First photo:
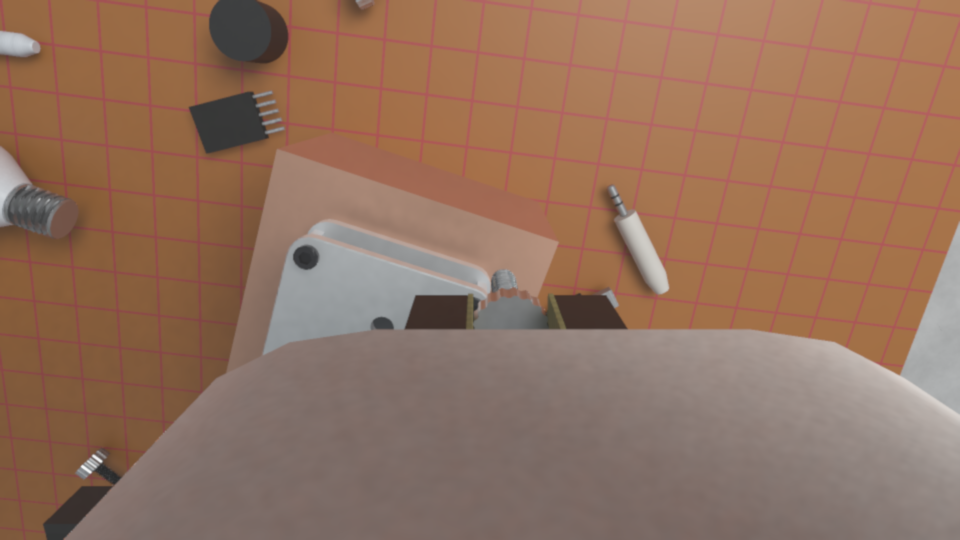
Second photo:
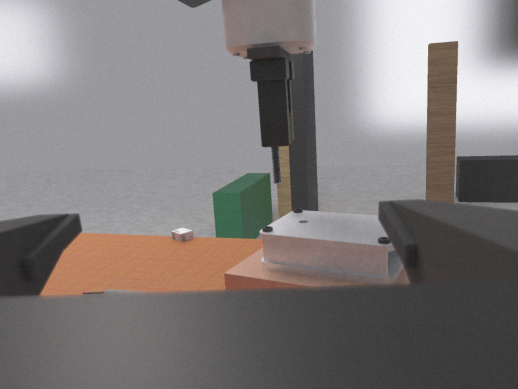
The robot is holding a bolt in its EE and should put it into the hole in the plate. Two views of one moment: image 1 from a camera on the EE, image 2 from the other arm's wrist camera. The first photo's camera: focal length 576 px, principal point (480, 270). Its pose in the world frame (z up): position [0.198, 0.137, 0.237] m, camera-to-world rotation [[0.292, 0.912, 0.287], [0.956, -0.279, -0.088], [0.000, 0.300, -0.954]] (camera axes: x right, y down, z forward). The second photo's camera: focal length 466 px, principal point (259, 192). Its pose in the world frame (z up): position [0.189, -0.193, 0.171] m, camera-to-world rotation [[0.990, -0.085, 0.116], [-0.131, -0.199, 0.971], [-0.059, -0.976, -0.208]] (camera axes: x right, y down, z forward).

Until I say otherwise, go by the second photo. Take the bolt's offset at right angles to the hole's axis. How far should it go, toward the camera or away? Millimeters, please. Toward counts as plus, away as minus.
+35 mm
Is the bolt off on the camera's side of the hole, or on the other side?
the other side
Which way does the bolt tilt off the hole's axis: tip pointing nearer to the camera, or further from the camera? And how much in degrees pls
0°
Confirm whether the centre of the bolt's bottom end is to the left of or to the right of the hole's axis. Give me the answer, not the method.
left
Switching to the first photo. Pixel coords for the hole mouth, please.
(382, 327)
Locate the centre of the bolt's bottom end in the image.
(503, 280)
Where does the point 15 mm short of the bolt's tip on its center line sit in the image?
(506, 302)
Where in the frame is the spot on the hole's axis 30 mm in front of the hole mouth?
(360, 379)
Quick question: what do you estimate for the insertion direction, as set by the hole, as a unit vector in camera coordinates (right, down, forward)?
[0.00, -0.30, 0.95]
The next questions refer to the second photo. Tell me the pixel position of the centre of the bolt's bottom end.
(277, 183)
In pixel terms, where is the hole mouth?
(303, 221)
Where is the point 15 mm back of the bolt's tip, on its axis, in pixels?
(275, 162)
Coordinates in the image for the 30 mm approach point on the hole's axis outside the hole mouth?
(301, 176)
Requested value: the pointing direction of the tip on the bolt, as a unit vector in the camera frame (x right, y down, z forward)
[0.07, 0.98, 0.20]
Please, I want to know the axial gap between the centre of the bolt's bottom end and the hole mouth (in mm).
19
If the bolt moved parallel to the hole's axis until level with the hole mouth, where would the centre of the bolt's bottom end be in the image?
(278, 209)
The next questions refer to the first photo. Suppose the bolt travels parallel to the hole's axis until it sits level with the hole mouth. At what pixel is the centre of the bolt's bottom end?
(500, 257)
